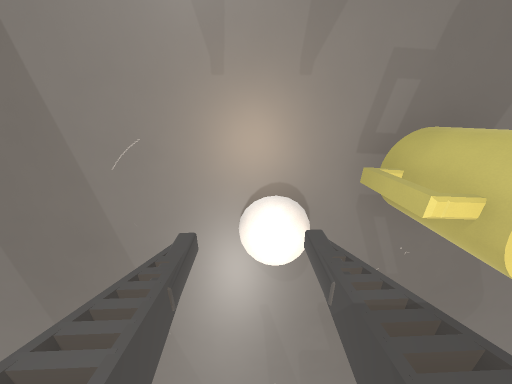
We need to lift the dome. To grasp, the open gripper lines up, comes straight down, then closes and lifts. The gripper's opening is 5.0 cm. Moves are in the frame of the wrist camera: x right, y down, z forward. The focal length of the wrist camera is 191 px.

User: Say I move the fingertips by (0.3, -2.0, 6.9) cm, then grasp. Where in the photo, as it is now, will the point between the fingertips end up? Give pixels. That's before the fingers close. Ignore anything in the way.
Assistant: (256, 194)

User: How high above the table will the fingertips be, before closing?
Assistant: 1.3 cm

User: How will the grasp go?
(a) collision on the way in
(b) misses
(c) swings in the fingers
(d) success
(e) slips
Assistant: b
